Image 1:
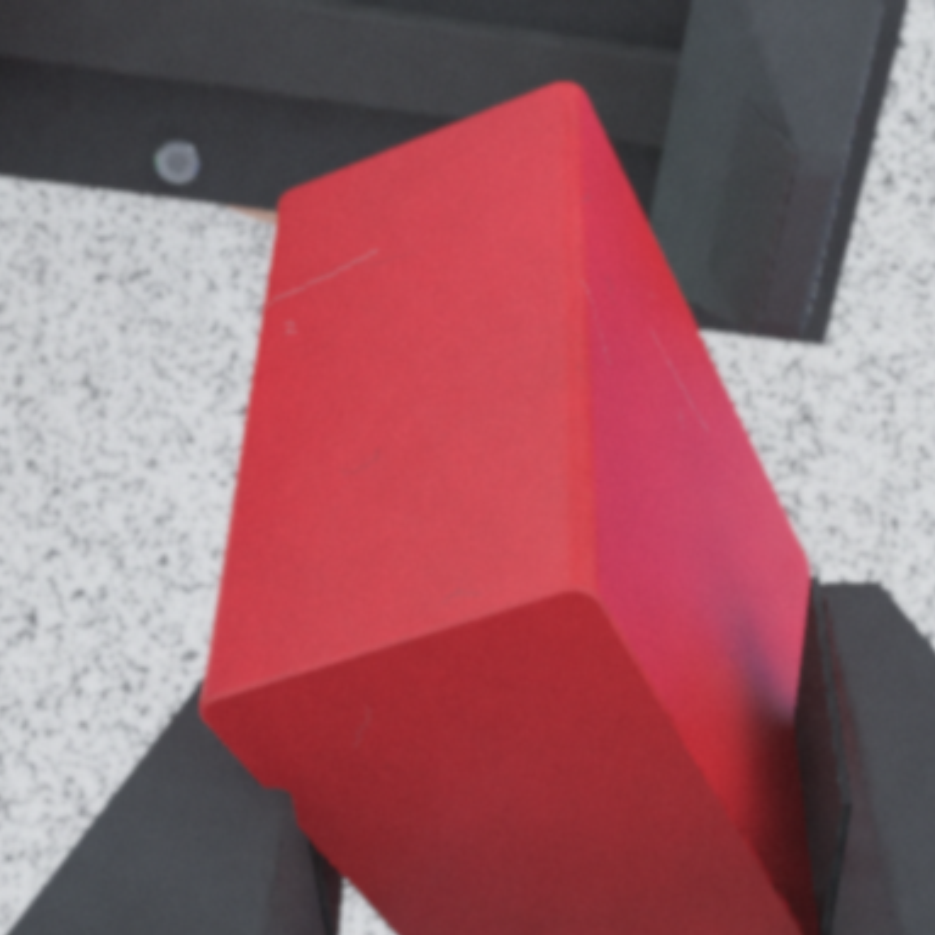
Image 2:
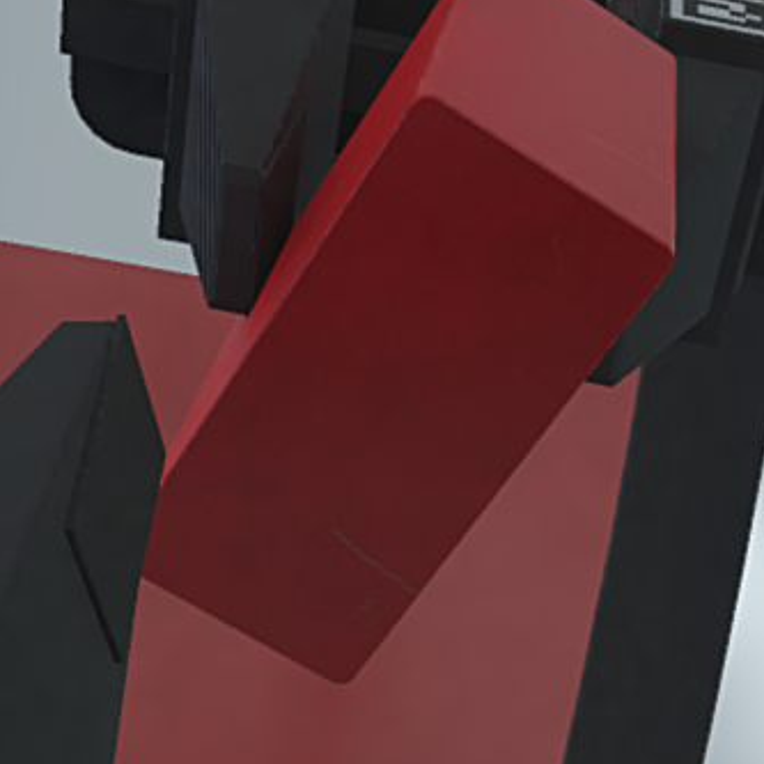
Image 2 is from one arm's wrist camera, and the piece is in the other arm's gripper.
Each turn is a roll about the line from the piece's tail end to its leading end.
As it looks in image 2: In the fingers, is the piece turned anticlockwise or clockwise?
Clockwise
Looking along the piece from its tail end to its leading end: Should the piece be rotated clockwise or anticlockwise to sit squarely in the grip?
Clockwise
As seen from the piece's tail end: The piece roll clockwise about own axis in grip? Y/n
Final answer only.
No
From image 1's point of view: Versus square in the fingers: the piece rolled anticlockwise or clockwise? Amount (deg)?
Anticlockwise, 22.9°
